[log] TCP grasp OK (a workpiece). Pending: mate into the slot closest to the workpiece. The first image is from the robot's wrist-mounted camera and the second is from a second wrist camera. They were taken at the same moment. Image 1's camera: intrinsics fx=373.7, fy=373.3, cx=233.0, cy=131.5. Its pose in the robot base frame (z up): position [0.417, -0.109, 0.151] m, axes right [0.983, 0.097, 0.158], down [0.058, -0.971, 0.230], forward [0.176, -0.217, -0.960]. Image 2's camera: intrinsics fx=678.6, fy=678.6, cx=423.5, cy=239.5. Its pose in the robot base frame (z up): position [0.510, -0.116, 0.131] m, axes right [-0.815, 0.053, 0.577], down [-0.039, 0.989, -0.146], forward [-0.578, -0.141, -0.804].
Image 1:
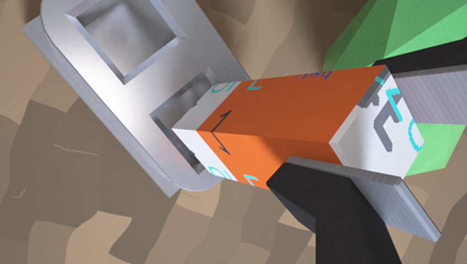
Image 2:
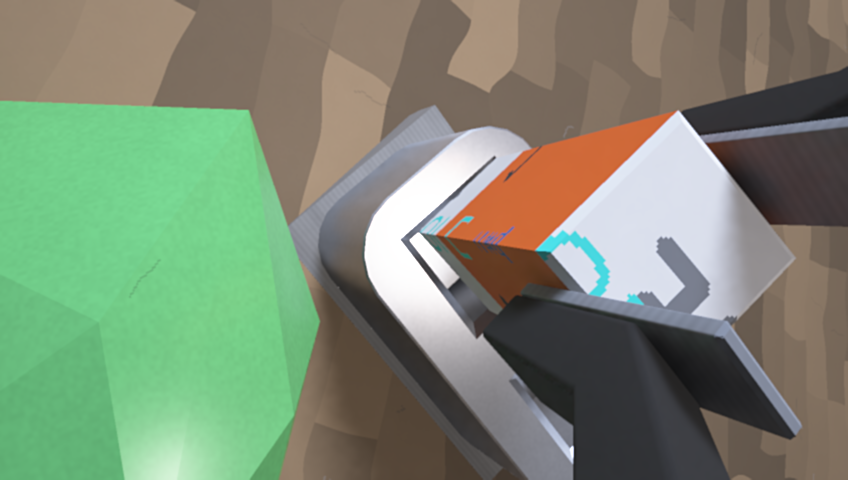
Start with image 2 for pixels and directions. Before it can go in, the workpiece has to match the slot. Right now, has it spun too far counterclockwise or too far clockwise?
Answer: counterclockwise
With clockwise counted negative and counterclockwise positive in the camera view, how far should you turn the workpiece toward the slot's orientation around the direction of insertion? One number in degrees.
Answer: -4°
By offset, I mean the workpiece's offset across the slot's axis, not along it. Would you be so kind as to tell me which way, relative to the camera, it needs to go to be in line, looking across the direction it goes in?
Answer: Away from the camera
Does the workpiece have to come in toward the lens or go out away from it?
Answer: out
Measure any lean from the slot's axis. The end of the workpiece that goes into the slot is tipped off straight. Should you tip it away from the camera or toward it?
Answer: toward
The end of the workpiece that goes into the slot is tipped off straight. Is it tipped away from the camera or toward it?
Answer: away
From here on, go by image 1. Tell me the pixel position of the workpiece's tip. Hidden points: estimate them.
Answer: (211, 129)
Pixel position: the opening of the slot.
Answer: (203, 120)
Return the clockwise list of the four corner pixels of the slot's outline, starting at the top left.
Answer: (157, 115), (207, 75), (245, 124), (199, 166)
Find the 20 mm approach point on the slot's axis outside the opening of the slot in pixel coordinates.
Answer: (227, 121)
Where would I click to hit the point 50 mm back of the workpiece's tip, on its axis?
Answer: (345, 139)
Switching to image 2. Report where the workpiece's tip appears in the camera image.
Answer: (491, 234)
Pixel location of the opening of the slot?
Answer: (485, 247)
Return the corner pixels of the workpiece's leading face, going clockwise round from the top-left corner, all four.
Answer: (423, 232), (494, 164), (557, 236), (488, 303)
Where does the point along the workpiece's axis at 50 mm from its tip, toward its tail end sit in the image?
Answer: (630, 250)
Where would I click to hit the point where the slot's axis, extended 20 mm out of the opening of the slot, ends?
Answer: (545, 254)
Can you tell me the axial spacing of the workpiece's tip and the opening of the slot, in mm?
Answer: 4 mm
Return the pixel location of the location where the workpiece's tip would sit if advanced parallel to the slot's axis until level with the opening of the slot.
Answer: (480, 233)
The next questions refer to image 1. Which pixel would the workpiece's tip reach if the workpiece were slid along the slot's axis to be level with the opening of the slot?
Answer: (206, 128)
